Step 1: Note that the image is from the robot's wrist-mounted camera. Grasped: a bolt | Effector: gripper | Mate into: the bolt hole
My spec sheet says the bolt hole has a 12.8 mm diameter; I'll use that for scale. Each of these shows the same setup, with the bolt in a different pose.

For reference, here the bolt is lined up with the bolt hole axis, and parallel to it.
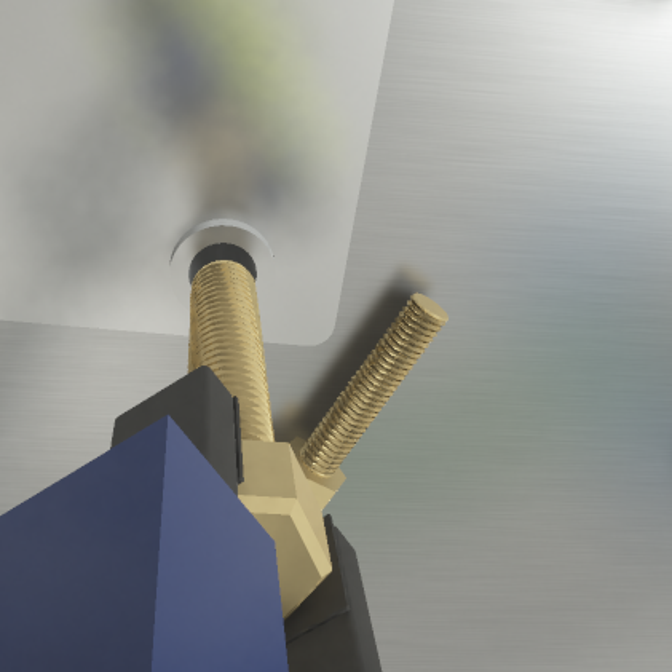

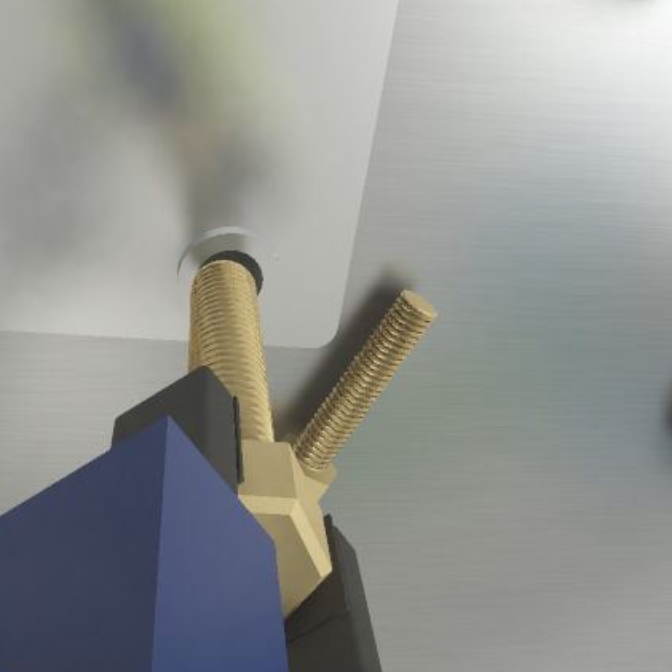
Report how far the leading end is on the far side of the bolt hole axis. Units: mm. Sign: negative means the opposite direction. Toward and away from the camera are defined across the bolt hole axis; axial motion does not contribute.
-3

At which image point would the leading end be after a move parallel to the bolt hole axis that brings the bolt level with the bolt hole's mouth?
(220,269)

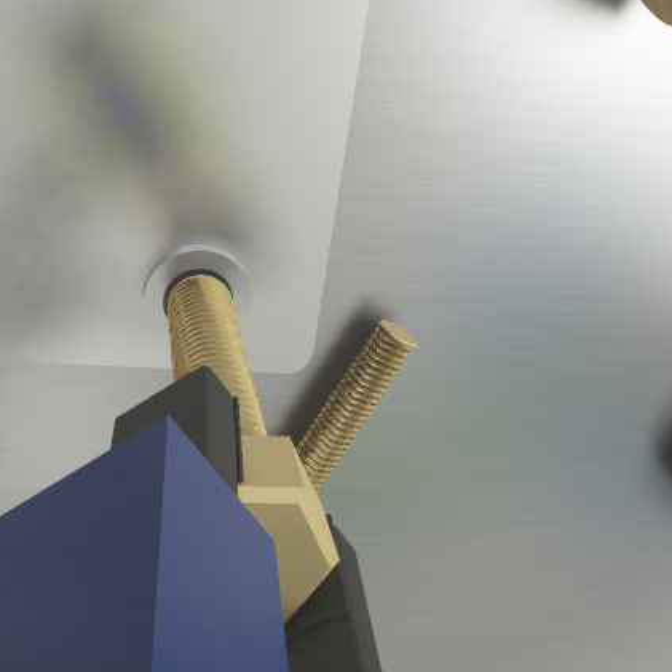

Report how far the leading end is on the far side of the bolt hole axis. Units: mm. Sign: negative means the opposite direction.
0

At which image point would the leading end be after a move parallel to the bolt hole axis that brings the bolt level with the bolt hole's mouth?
(199,303)
